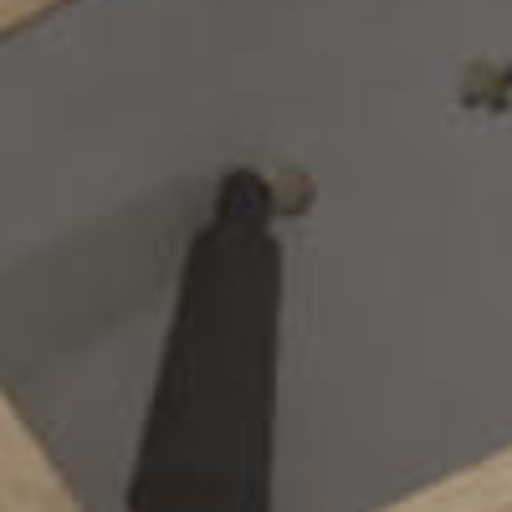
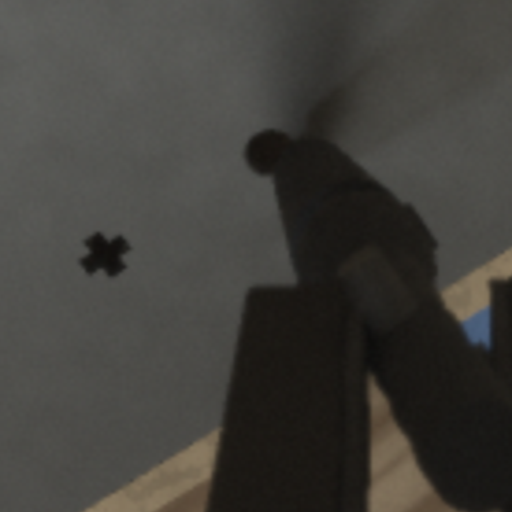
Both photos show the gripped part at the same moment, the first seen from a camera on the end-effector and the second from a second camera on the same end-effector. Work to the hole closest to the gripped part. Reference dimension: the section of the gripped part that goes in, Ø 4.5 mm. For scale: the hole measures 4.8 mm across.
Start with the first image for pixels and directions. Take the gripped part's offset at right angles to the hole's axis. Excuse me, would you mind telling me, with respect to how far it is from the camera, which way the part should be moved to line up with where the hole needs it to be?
Farther from the camera
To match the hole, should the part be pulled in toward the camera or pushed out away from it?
Pushed out
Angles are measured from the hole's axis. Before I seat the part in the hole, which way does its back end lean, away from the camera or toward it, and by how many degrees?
Away from the camera, by 19.0 degrees.
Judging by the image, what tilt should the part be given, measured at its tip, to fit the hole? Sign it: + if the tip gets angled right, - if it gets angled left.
-5.6°
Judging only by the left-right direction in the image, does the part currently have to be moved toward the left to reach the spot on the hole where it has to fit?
No
